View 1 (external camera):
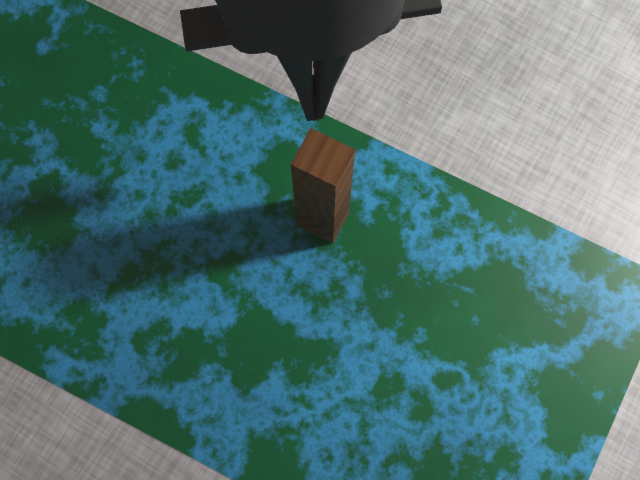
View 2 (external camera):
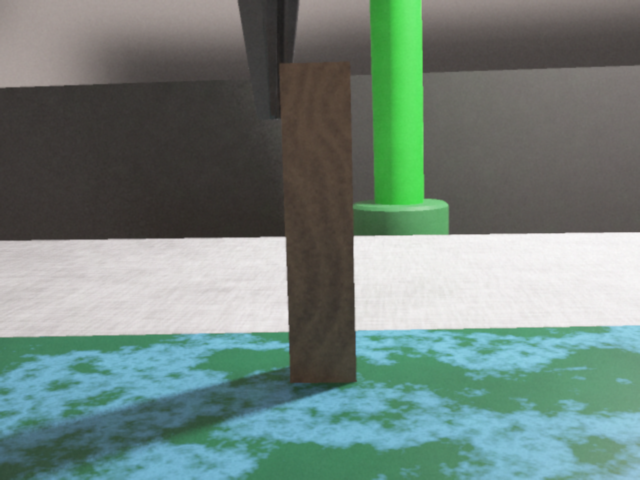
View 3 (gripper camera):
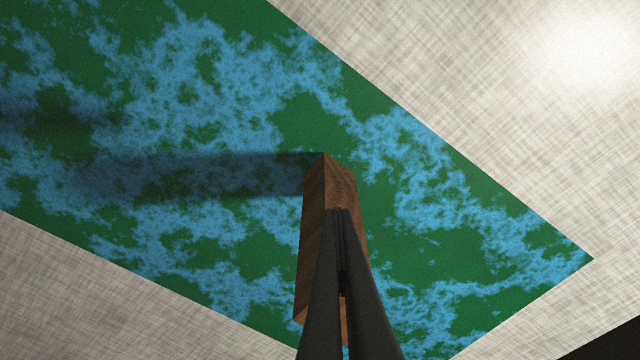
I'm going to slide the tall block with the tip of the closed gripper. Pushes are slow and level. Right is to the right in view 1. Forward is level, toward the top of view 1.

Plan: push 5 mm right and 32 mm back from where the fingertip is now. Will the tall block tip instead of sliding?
Yes.
